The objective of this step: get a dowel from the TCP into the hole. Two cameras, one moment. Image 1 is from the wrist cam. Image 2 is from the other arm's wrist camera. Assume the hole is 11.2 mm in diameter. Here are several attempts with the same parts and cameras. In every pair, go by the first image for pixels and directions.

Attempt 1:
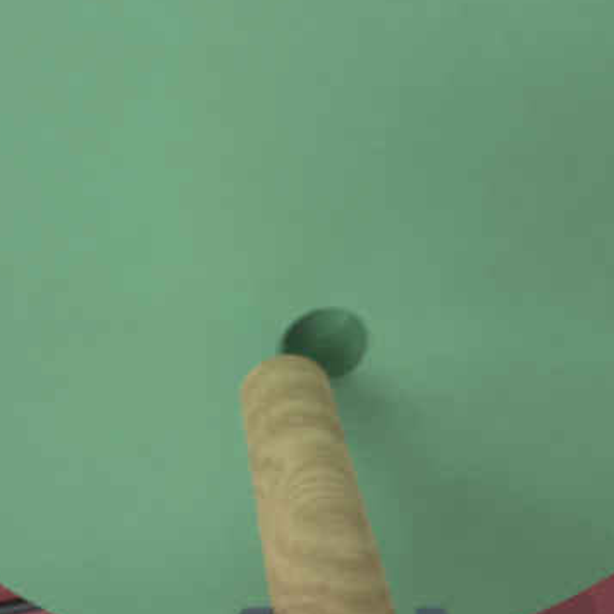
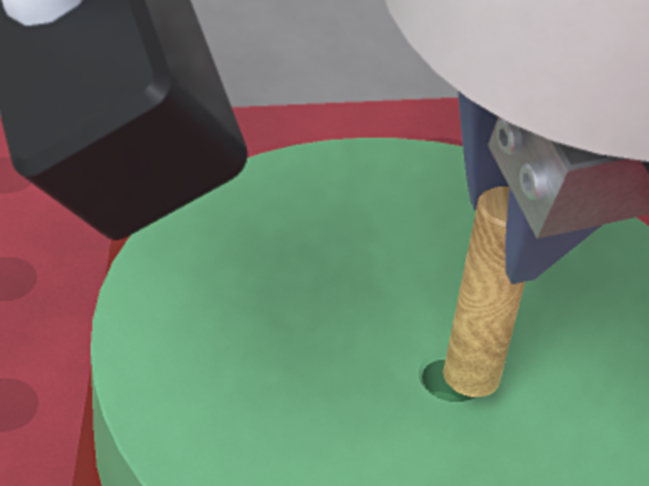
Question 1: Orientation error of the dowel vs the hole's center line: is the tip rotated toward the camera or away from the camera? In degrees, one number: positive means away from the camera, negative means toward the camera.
1
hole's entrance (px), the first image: [326, 349]
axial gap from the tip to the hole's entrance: 7.1 mm

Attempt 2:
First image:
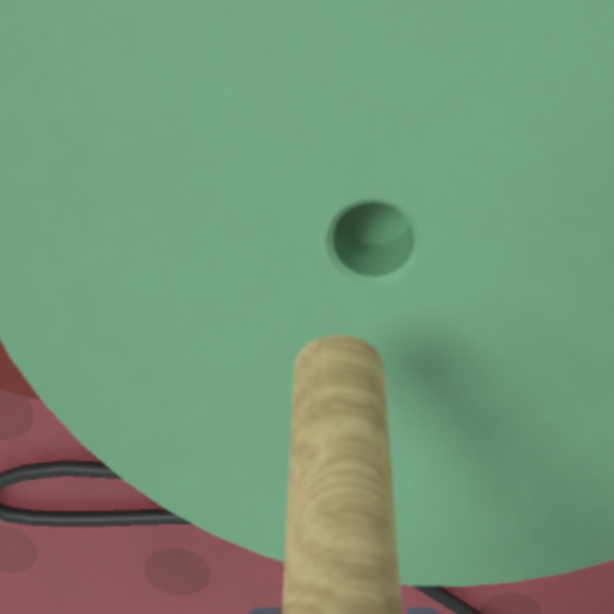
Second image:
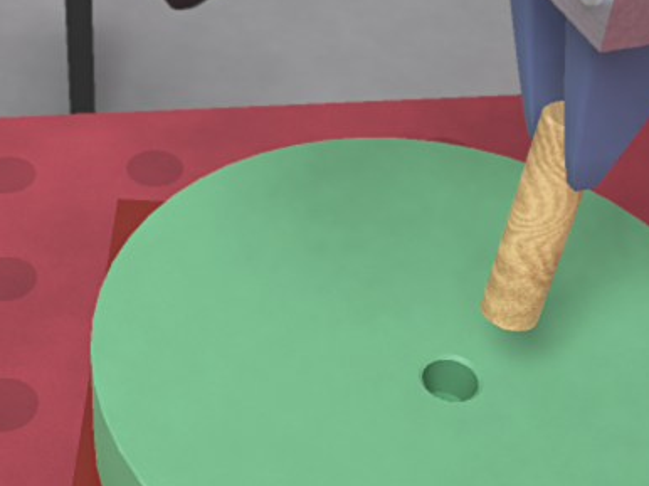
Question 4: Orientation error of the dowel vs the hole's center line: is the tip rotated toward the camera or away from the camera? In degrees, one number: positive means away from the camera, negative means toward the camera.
-6
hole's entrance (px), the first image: [373, 243]
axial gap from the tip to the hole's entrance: 20.2 mm

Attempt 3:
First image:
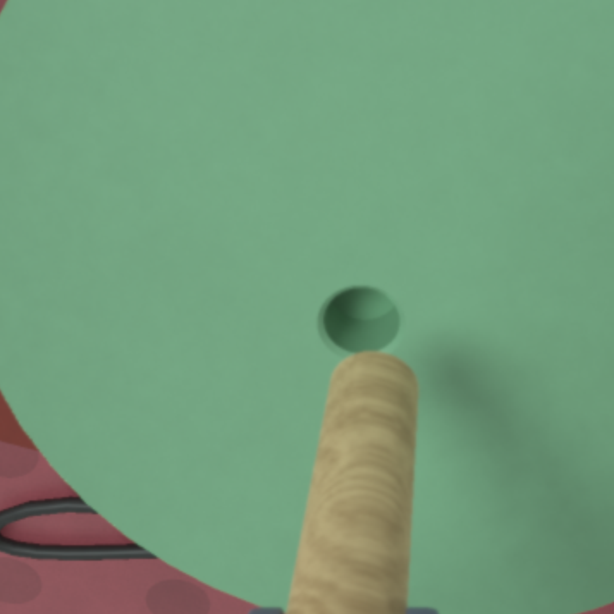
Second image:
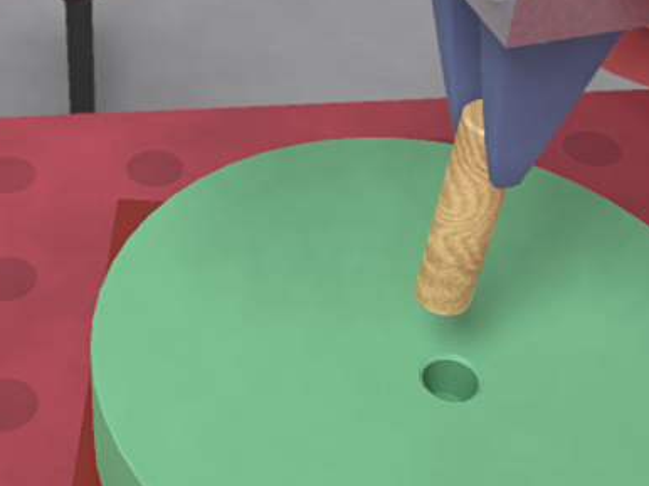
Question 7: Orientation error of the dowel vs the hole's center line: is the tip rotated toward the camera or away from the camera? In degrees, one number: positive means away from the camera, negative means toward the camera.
-2
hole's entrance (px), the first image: [361, 324]
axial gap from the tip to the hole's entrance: 21.7 mm

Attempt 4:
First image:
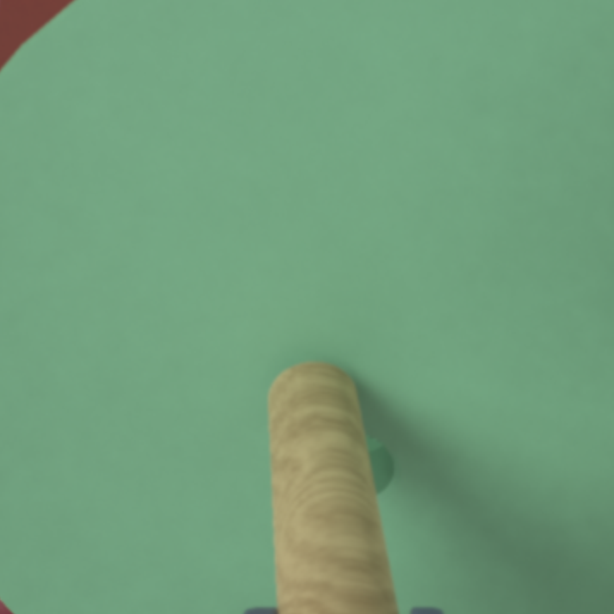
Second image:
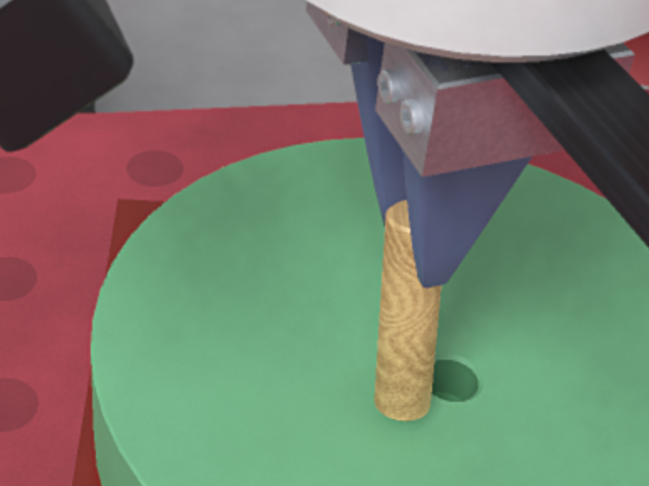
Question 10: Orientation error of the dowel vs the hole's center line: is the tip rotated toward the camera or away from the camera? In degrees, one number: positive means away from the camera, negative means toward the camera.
1
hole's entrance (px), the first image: [351, 472]
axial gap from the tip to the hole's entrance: 0.9 mm

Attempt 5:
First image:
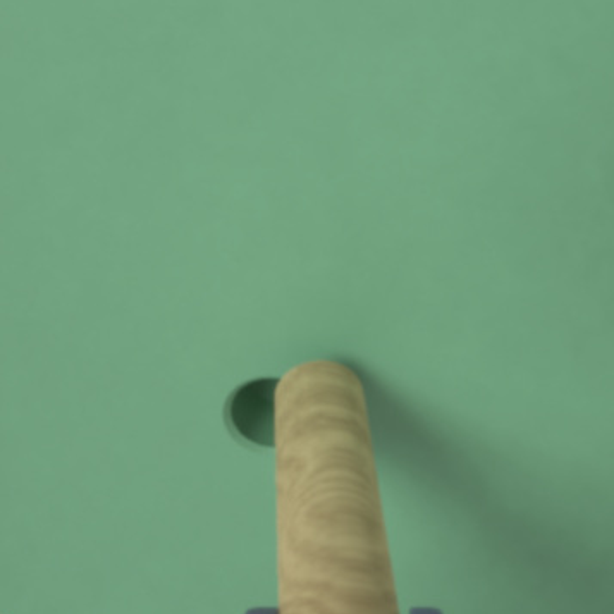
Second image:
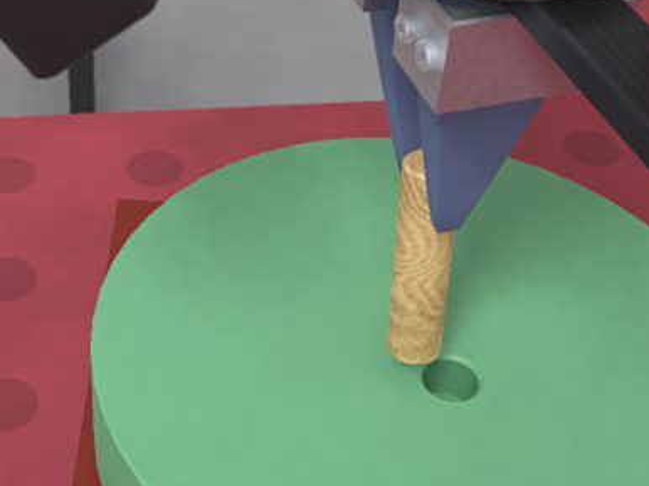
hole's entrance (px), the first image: [272, 417]
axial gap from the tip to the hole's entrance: 3.1 mm

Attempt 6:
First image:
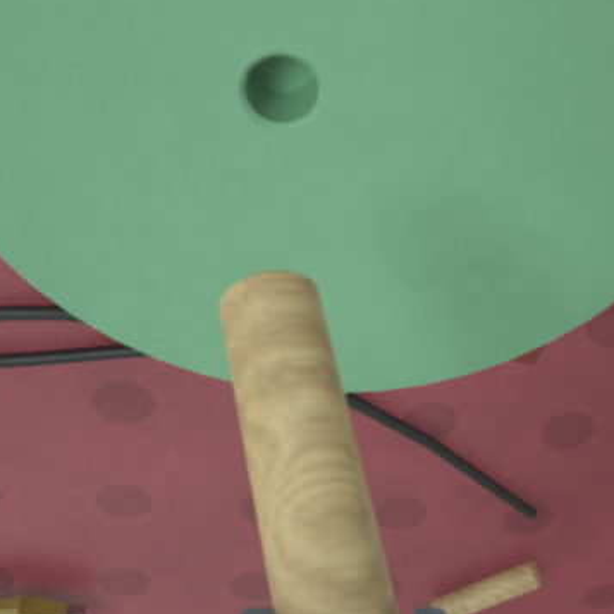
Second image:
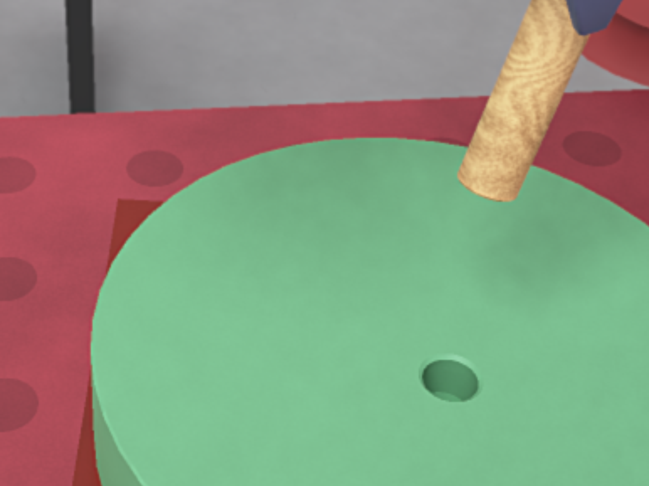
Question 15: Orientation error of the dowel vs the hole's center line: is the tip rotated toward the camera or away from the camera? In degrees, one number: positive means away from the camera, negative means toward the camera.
-18
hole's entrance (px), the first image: [281, 92]
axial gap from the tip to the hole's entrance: 51.6 mm
